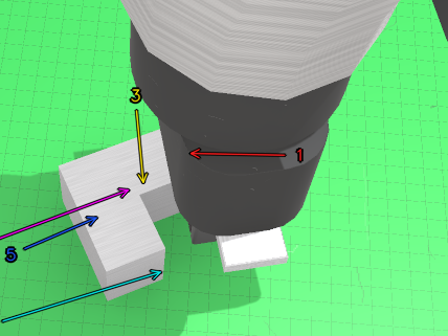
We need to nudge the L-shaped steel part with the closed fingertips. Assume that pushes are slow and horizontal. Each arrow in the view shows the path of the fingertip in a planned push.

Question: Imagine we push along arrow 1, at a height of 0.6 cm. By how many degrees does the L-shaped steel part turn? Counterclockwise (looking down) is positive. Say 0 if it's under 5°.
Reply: 14
